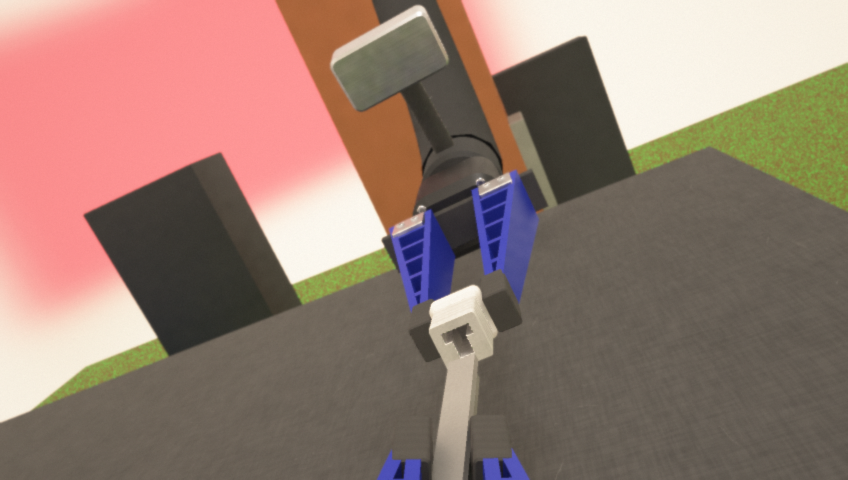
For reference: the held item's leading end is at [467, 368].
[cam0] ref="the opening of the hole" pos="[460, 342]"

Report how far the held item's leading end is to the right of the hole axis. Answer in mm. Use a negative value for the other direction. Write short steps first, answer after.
Leading end at [467, 368], hole at [460, 342]
Gap along the axis ≈ 12.4 mm
Pushed straight in, it lands at [469, 351]
Its miss has a component of 9.4 px right
Scale that way ≈ 3.16 px/mm
Offset = 9.4 / 3.16 = 3.0 mm
So: 3.0
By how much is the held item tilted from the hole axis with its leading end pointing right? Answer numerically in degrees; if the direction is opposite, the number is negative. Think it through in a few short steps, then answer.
Leading end at [467, 368]
30 mm back along its center line: [460, 441]
If it were straight, that would be at [463, 421]
The difference has a component of 1.5 px left
At about 3.98 px/mm, that's 1.5 / 3.98 = 0.4 mm
Its back end leans asin(0.4 / 30) = 1° that way, so its leading end points right
So: 1
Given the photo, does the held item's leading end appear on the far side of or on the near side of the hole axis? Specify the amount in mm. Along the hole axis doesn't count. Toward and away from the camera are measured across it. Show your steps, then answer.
Leading end at [467, 368], hole at [460, 342]
Gap along the axis ≈ 12.4 mm
Pushed straight in, it lands at [469, 351]
Its miss has a component of 8.6 px to the far side
Scale that way ≈ 2.93 px/mm
Offset = 8.6 / 2.93 = 2.9 mm
So: far side, 2.9 mm
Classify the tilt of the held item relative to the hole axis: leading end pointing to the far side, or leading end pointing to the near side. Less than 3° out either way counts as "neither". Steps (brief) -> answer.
Leading end at [467, 368]
30 mm back along its center line: [460, 441]
If it were straight, that would be at [463, 421]
The difference has a component of 21.5 px to the far side
At about 3.55 px/mm, that's 21.5 / 3.55 = 6.1 mm
Its back end leans asin(6.1 / 30) = 12° that way, so its leading end points to the near side
So: near side
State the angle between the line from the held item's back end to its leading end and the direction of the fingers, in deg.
12°
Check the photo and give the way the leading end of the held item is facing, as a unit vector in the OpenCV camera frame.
[0.13, -0.42, 0.90]
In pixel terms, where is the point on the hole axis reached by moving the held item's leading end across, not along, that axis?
[458, 358]
